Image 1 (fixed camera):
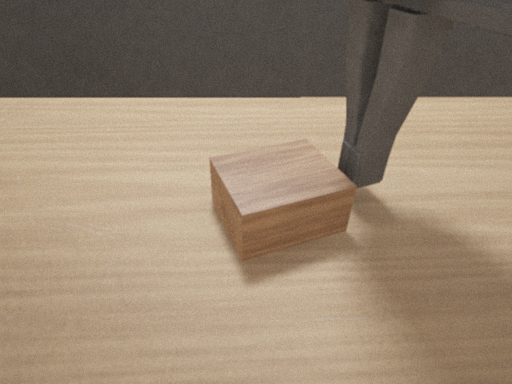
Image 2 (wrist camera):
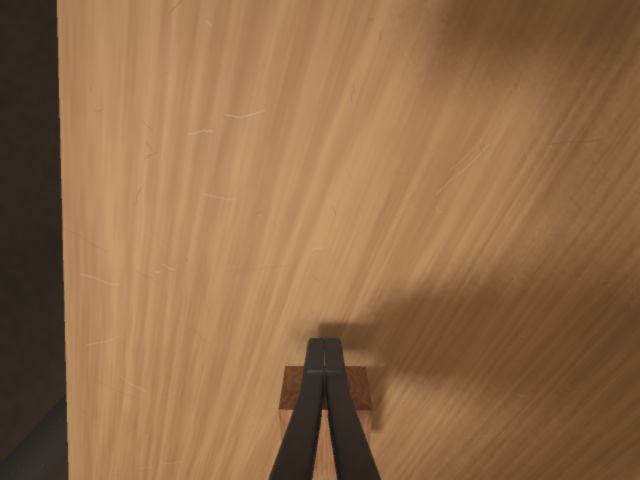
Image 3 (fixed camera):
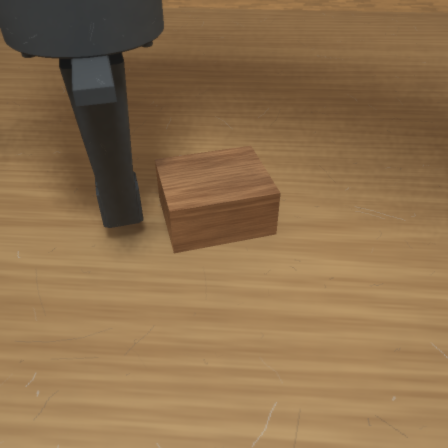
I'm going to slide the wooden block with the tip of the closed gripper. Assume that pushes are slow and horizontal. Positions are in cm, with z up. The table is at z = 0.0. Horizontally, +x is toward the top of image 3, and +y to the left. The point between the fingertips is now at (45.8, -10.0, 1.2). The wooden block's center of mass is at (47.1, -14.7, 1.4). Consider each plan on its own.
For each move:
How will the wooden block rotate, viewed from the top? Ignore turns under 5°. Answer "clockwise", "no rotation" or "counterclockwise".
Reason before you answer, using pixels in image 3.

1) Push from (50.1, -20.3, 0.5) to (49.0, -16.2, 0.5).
Center of mass: (214, 196)
Path: (307, 177) to (241, 188)
Looking along the push, its line passes 1.4 cm right of the center of mass.
Pushing on the right turns it counterclockwise.
Answer: counterclockwise

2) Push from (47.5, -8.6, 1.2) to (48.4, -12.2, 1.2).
Center of mass: (214, 196)
Path: (102, 195) to (170, 185)
Looking along the push, its line passes 1.9 cm left of the center of mass.
Pushing on the left turns it clockwise.
Answer: clockwise

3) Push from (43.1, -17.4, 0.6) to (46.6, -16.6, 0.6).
Center of mass: (214, 196)
Path: (269, 258) to (249, 213)
Looking along the push, its line passes 1.7 cm right of the center of mass.
Pushing on the right turns it counterclockwise.
Answer: counterclockwise

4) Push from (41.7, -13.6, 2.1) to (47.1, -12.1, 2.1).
Center of mass: (214, 196)
Path: (185, 258) to (164, 185)
Looking along the push, its line passes 2.5 cm left of the center of mass.
Pushing on the left turns it clockwise.
Answer: clockwise

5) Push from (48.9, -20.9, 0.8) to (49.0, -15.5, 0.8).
Center of mass: (214, 196)
Path: (321, 185) to (227, 184)
Looking along the push, its line passes 1.9 cm right of the center of mass.
Pushing on the right turns it counterclockwise.
Answer: counterclockwise
